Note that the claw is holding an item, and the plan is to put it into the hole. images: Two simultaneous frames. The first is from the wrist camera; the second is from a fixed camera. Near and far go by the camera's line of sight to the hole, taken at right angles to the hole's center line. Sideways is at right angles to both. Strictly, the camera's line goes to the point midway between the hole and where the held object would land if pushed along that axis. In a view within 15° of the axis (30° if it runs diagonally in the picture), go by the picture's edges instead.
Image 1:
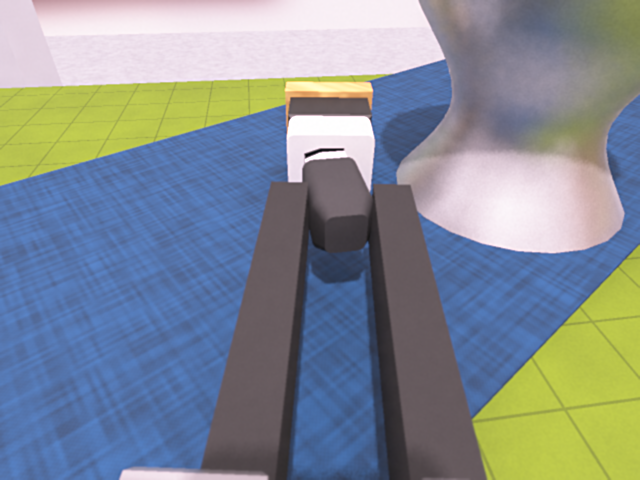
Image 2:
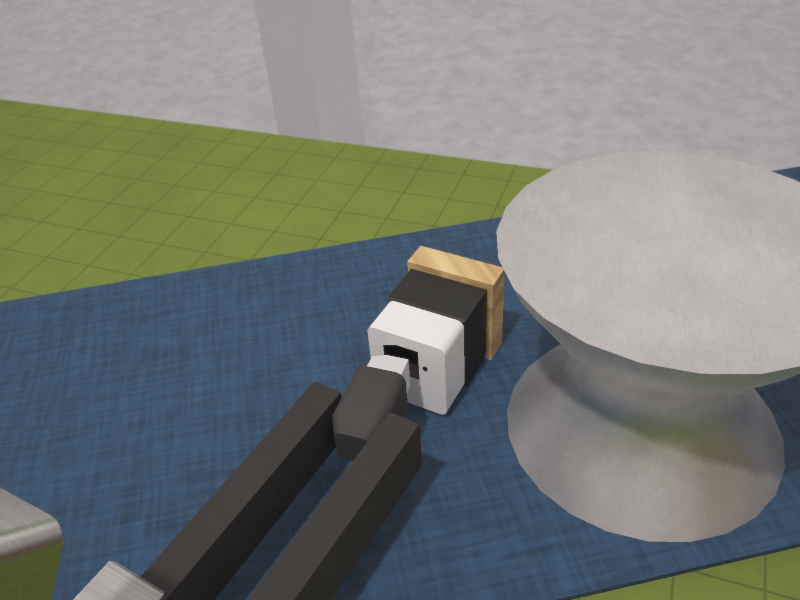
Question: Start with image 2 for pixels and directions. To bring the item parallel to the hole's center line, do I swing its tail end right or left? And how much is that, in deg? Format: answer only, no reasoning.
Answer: Left, 8°
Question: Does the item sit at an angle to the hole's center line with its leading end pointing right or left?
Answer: Left
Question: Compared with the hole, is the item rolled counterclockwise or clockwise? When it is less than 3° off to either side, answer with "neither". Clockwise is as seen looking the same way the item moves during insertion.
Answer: neither
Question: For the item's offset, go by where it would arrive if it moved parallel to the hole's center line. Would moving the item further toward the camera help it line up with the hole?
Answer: No
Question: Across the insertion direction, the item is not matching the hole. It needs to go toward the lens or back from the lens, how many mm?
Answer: Back from the lens, 2 mm.
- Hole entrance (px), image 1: (323, 165)
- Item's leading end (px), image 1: (324, 169)
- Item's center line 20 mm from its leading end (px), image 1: (334, 199)
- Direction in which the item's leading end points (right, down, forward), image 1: [-0.16, -0.63, 0.76]
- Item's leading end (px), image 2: (391, 368)
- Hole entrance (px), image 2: (401, 360)
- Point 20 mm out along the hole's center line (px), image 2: (375, 395)
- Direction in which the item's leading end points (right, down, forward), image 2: [0.33, -0.64, 0.70]
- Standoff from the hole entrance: 8 mm
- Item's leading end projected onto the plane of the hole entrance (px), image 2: (400, 355)
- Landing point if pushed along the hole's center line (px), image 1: (324, 160)
